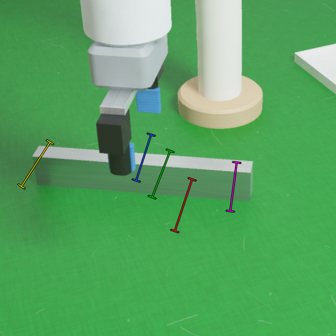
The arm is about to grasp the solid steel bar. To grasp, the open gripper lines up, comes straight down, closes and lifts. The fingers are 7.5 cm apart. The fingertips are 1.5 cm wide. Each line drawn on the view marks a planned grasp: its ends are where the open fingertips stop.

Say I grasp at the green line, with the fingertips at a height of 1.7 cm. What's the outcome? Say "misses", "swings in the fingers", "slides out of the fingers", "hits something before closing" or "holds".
holds
